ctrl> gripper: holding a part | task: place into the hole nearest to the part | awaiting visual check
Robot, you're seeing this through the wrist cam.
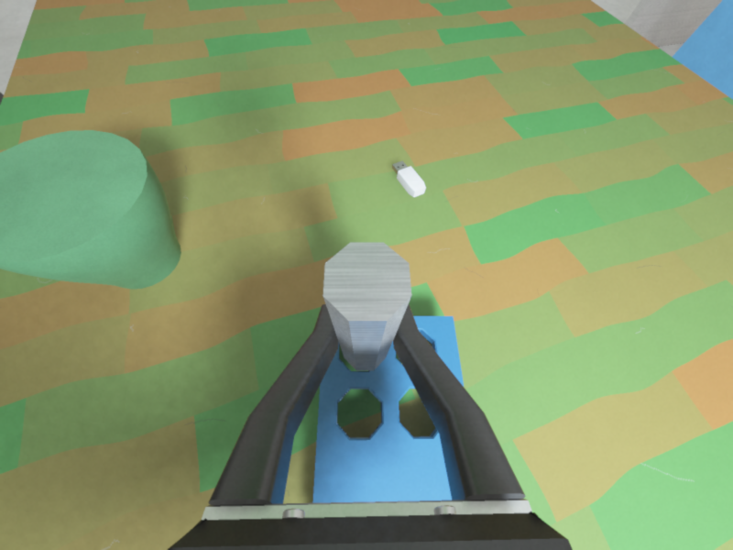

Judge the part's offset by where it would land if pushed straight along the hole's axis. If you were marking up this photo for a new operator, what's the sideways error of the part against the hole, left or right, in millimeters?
Right, 3.3 mm

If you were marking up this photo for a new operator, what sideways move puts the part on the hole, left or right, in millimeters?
Left, 3.3 mm

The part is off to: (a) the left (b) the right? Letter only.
b

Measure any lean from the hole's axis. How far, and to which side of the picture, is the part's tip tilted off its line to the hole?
2° to the right

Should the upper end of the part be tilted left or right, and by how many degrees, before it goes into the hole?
Right, 2 degrees
